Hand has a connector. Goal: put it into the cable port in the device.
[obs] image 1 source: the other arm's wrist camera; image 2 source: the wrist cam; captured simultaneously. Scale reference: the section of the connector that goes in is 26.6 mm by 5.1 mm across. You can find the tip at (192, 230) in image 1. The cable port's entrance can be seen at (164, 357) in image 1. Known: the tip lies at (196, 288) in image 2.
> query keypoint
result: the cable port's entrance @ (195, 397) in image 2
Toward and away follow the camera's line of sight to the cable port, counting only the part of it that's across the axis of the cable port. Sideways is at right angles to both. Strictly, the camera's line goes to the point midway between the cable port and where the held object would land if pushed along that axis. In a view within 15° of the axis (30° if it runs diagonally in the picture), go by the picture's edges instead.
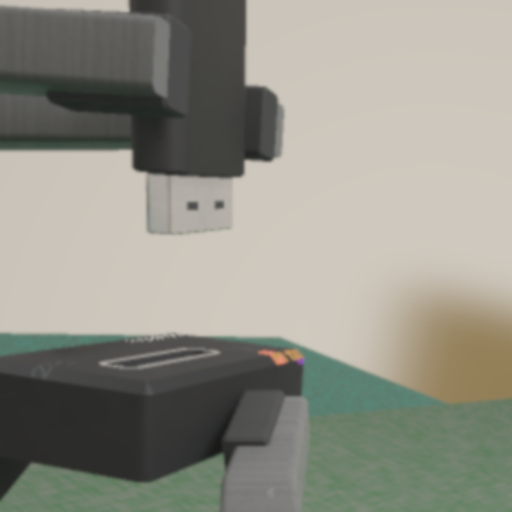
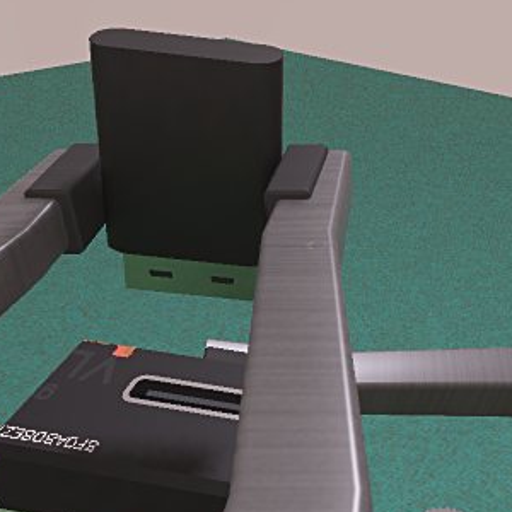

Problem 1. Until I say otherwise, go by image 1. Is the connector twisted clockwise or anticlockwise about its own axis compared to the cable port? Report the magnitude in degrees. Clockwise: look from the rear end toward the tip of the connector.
9 deg anticlockwise
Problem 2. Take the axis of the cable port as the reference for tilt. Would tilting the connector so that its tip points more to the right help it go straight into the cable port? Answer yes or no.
no
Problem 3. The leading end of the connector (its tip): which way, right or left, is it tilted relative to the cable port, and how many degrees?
Right, 2°
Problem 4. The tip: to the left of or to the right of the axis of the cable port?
Right
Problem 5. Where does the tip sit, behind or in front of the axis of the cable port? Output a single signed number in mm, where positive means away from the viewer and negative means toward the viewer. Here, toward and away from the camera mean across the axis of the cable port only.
-3
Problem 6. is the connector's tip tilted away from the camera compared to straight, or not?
yes
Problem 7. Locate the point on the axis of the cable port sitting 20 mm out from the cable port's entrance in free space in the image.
(167, 247)
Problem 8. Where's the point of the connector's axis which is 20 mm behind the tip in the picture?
(192, 111)
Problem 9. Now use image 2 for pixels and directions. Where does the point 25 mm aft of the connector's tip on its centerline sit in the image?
(192, 177)
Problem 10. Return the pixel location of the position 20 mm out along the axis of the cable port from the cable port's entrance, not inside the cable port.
(185, 318)
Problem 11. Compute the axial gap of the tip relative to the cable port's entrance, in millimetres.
23
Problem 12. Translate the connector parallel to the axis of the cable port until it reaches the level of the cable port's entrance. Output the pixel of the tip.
(207, 380)
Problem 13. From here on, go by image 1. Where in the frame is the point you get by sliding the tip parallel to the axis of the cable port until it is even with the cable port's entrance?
(188, 361)
